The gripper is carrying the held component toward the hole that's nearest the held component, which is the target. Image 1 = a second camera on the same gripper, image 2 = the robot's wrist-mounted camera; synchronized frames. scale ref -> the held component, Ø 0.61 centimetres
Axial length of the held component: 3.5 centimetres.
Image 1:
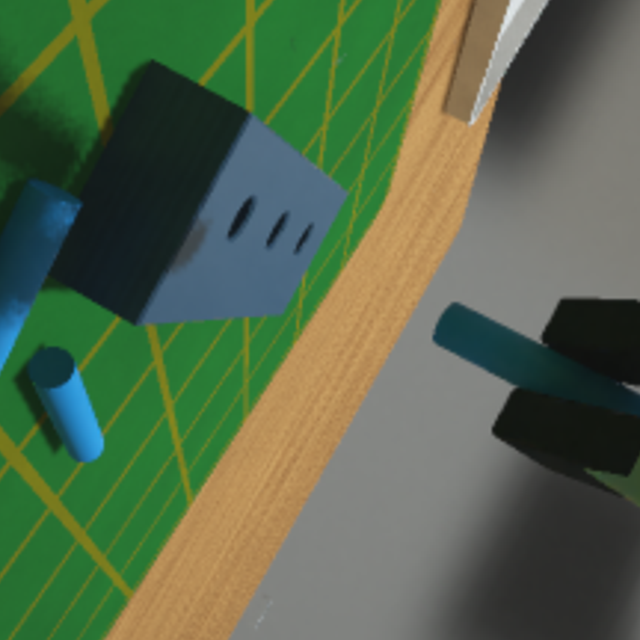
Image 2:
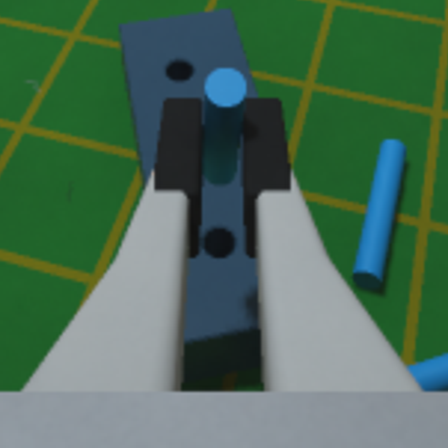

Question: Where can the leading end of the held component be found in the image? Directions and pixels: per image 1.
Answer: [446, 322]

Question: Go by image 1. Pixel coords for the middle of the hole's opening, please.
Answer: [242, 219]

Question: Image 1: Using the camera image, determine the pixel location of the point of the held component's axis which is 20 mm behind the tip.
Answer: [585, 395]

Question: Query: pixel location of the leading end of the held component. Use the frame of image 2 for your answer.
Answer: [219, 168]

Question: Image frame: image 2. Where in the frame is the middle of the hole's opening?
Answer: [219, 241]

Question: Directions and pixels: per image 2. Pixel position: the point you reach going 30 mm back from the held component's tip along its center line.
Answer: [224, 101]

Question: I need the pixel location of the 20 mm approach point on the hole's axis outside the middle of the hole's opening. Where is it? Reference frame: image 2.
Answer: [219, 179]

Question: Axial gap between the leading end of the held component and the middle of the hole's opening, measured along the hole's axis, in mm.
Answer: 32.2 mm

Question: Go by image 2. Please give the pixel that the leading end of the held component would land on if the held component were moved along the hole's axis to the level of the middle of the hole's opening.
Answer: [219, 273]

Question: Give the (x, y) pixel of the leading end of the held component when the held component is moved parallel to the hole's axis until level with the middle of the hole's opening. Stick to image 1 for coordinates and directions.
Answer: [234, 205]

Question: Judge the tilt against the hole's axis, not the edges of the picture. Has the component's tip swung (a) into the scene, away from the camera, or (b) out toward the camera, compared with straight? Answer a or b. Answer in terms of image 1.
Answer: a

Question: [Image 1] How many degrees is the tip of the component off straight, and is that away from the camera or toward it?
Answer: 19°, away from the camera

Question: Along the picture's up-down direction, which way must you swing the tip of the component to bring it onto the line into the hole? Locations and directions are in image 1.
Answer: Upward

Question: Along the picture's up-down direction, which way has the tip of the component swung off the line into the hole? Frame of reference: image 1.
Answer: Downward

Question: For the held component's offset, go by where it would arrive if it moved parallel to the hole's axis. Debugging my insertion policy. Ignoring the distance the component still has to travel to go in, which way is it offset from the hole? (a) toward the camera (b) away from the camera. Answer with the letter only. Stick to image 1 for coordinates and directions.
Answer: a

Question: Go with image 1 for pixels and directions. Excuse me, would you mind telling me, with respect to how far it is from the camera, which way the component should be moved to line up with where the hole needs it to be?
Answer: Farther from the camera

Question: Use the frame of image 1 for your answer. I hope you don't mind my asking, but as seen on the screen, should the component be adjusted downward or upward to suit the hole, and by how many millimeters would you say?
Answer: Downward, 1.1 mm

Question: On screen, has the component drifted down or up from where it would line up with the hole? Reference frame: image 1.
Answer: Up

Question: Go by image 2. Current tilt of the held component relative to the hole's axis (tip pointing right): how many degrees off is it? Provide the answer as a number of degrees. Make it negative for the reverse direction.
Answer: -1

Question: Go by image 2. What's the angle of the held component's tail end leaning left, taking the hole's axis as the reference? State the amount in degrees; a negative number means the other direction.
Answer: -1
